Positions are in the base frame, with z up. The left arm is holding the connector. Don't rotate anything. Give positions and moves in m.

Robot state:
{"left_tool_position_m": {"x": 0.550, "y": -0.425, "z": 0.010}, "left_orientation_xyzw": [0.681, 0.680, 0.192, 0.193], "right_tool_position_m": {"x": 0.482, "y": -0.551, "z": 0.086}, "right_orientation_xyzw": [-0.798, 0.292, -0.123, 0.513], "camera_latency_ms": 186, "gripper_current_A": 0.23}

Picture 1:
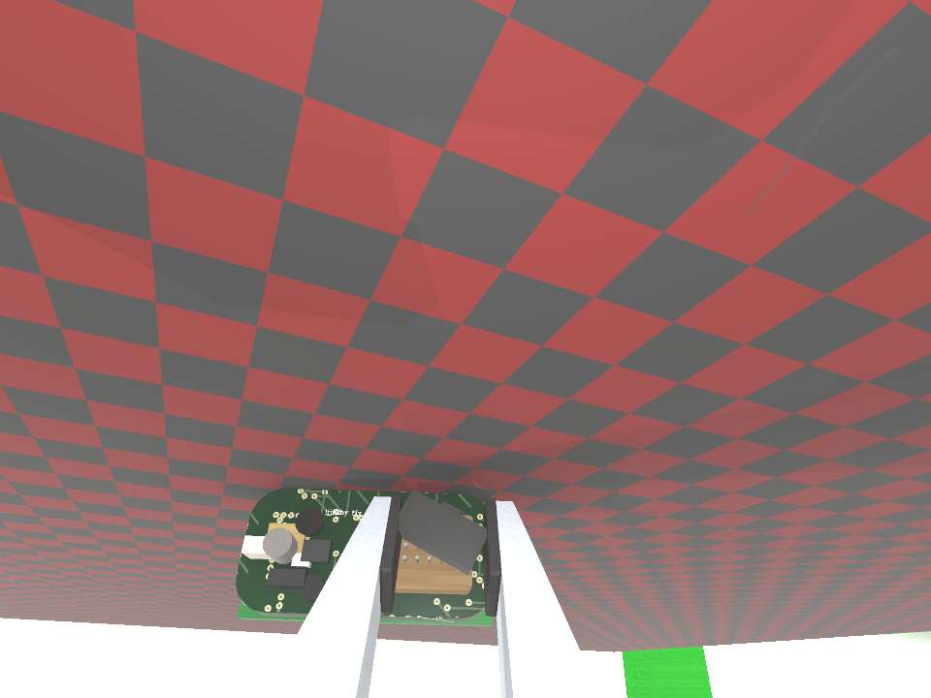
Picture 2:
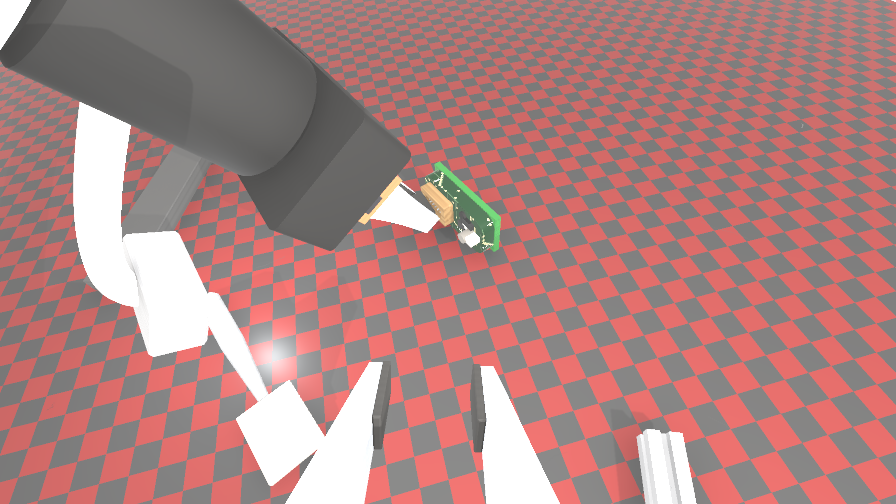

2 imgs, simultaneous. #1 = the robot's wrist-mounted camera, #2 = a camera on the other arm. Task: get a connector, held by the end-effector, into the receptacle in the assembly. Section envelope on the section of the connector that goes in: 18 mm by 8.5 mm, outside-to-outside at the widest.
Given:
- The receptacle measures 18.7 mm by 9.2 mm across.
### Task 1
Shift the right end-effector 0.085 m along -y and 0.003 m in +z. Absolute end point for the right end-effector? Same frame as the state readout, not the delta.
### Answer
{"x": 0.482, "y": -0.636, "z": 0.089}
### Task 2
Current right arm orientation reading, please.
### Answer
[-0.798, 0.292, -0.123, 0.513]
